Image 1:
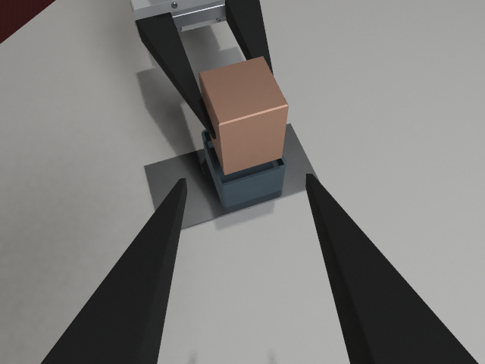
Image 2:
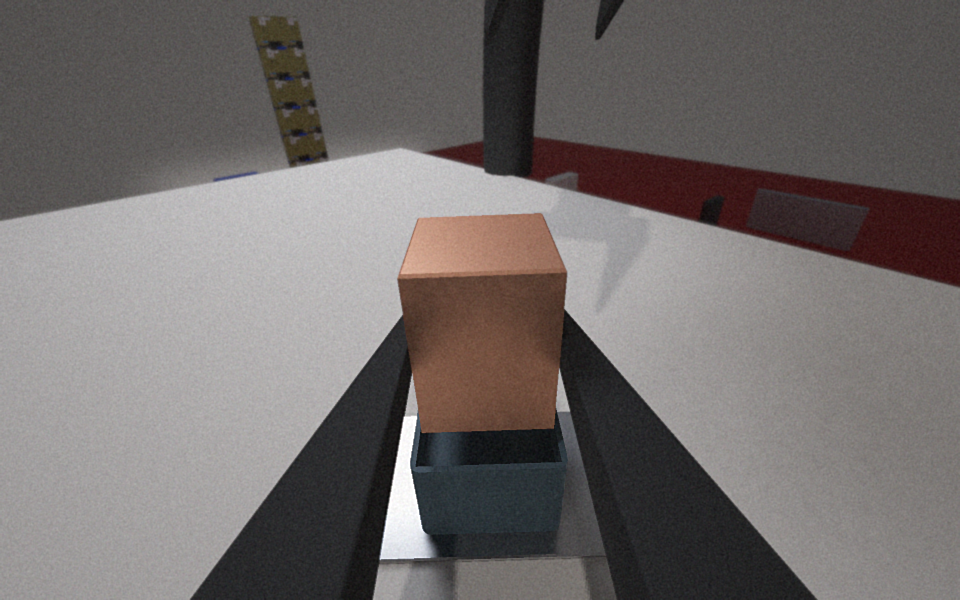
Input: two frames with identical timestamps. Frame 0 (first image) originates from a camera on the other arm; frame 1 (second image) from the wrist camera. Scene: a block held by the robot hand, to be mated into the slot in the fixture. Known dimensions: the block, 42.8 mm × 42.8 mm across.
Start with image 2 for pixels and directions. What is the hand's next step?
Move the block 2.3 mm toward the viewer. Then slide it straight in.
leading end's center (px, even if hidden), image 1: (243, 143)
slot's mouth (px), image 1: (242, 148)
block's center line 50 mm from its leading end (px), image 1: (242, 97)
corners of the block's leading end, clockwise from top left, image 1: (208, 129), (260, 114), (280, 157), (225, 174)
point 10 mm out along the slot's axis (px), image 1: (242, 140)
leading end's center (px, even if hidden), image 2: (486, 386)
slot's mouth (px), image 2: (486, 409)
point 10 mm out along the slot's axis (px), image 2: (485, 389)
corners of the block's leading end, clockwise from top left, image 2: (435, 353), (534, 349), (550, 428), (424, 432)
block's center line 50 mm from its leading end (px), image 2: (481, 264)
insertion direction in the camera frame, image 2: [0.04, 0.85, 0.52]
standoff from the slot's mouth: 9.5 mm
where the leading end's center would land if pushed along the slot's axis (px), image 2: (486, 404)
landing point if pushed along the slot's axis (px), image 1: (243, 150)

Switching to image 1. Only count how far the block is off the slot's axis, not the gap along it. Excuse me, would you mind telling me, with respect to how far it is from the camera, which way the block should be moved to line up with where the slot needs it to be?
Farther from the camera
